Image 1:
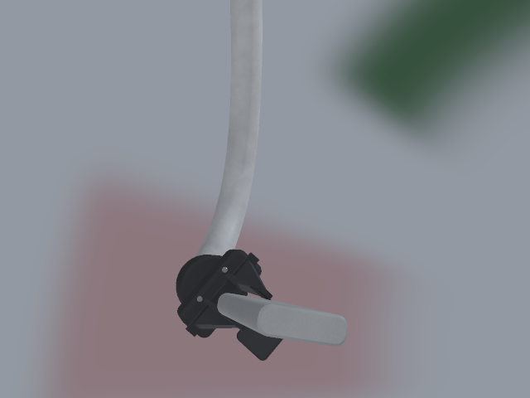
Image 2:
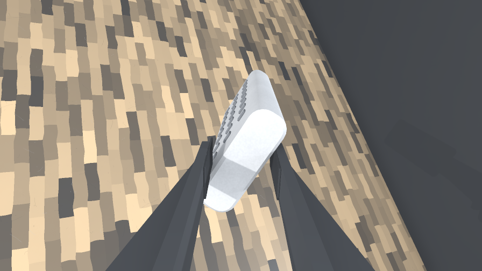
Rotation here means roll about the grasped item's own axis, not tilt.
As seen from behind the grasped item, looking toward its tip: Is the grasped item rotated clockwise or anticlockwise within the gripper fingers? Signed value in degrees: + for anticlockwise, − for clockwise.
-31
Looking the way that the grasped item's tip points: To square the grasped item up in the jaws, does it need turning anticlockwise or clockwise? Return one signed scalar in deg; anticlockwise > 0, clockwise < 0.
+31
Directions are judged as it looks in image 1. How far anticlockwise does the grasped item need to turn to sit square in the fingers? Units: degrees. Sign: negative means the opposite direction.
-31
